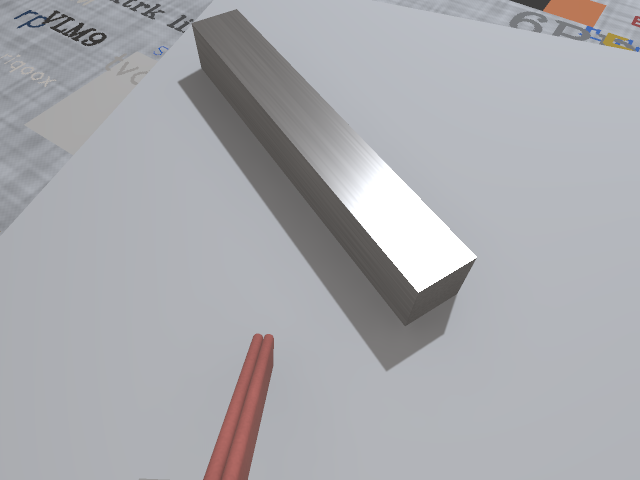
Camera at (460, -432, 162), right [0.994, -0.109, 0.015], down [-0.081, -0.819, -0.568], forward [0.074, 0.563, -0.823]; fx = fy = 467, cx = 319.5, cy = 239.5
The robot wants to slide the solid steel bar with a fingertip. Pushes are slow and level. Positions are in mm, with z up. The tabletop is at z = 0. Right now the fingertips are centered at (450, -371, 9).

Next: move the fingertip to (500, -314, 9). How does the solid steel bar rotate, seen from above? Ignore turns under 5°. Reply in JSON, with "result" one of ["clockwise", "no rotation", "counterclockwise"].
{"result": "counterclockwise"}

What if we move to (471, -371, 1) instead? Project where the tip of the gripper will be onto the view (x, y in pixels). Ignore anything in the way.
(322, 352)

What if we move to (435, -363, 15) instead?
(215, 324)

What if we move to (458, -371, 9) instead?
(287, 348)

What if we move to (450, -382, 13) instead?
(263, 378)
